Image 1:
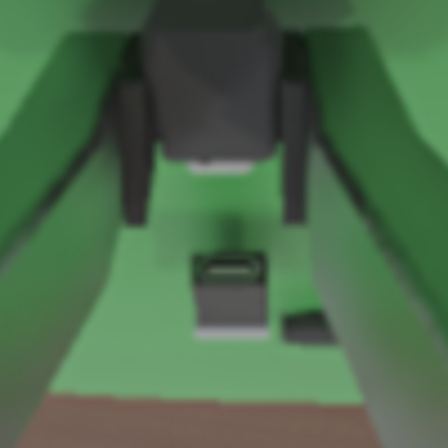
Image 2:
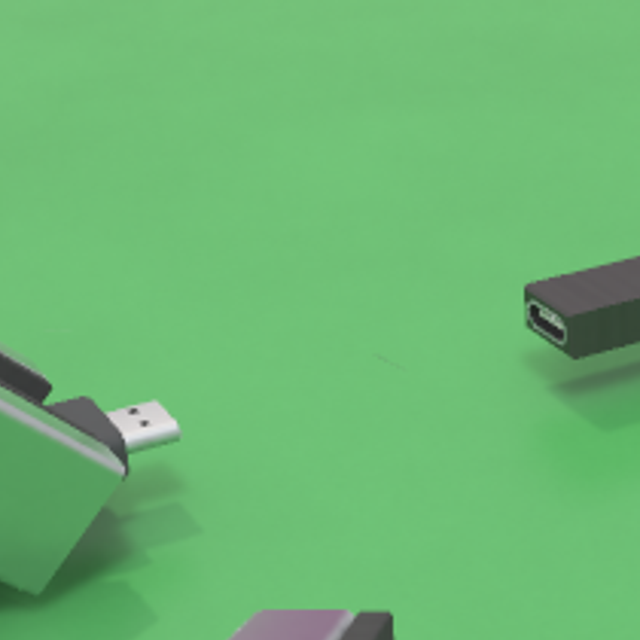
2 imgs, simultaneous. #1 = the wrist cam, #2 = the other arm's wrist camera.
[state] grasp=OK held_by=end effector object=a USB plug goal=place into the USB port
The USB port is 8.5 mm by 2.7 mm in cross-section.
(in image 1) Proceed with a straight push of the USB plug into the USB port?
Yes. It's lined up and straight, so push it straight in.
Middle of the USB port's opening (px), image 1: (228, 269)
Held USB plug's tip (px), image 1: (220, 162)
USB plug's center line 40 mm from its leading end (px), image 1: (209, 16)
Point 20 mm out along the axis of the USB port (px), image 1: (225, 231)
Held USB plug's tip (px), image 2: (168, 420)
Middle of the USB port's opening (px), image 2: (546, 322)
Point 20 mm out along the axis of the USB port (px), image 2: (398, 360)
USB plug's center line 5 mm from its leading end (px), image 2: (125, 431)
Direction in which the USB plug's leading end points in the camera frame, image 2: [0.86, -0.23, 0.45]
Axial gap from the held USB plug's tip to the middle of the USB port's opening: 48.3 mm
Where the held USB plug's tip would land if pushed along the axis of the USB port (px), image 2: (546, 322)
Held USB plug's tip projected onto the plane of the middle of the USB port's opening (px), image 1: (228, 269)

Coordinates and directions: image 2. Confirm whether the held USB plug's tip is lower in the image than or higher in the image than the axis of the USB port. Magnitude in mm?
0.0 mm
